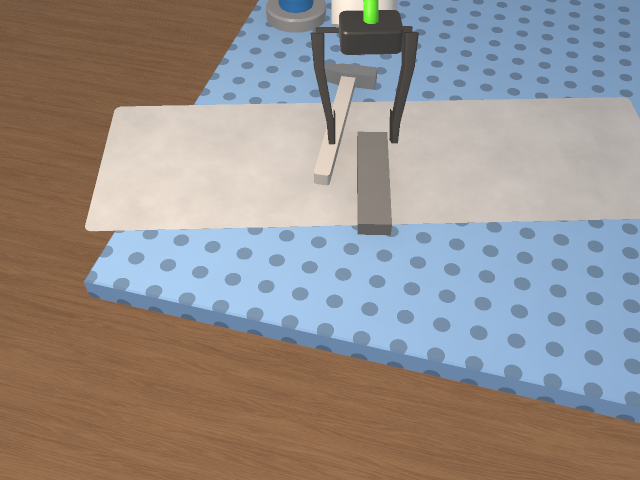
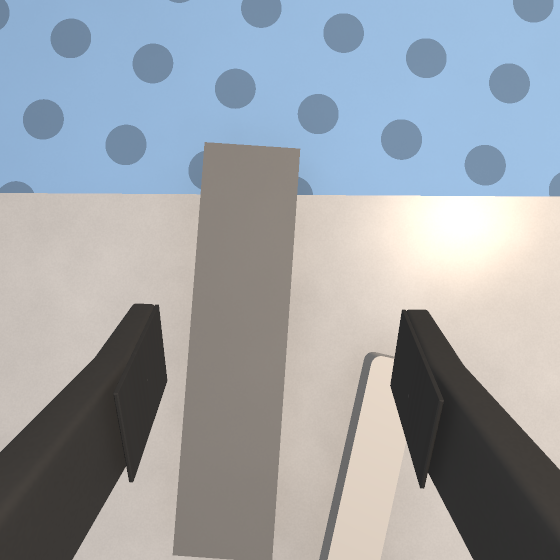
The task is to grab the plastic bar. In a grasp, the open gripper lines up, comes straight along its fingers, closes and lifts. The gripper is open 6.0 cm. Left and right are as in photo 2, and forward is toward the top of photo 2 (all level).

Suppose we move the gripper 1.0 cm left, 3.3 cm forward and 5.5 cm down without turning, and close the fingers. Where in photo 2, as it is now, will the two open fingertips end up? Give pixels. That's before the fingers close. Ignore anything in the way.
(173, 242) and (333, 245)

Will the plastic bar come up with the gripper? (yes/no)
yes

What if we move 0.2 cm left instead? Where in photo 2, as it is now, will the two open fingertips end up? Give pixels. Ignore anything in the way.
(155, 344) and (387, 348)

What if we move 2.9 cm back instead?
(162, 456) and (396, 461)

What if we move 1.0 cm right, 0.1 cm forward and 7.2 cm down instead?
(230, 325) and (378, 328)

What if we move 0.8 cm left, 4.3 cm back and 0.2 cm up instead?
(127, 518) and (366, 523)

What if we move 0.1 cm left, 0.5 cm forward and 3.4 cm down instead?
(184, 319) and (366, 323)

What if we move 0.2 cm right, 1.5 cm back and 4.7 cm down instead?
(201, 376) and (371, 379)
